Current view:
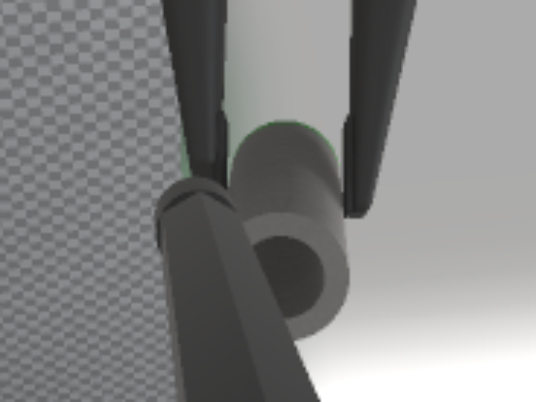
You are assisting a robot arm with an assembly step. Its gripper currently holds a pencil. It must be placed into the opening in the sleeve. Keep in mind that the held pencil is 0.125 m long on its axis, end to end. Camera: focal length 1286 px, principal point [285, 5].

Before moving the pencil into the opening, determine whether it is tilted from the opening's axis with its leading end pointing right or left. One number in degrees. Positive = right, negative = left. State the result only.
-6
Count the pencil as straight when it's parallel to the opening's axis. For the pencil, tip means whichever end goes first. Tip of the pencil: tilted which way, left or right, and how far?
6° to the left
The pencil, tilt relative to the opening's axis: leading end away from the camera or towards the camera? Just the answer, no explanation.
Away
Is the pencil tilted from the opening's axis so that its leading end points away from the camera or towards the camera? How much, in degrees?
Away, 9°
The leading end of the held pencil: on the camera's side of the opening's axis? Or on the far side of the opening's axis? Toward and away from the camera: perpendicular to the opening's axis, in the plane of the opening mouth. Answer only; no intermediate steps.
Camera's side
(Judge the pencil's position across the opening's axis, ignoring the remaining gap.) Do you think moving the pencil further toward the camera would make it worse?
Yes
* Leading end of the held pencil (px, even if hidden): [194, 215]
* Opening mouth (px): [281, 277]
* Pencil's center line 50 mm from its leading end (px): [220, 315]
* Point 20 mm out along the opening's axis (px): [278, 340]
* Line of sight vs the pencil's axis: 11°
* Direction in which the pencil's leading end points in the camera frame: [-0.12, -0.03, 0.99]
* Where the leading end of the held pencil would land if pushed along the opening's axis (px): [195, 212]
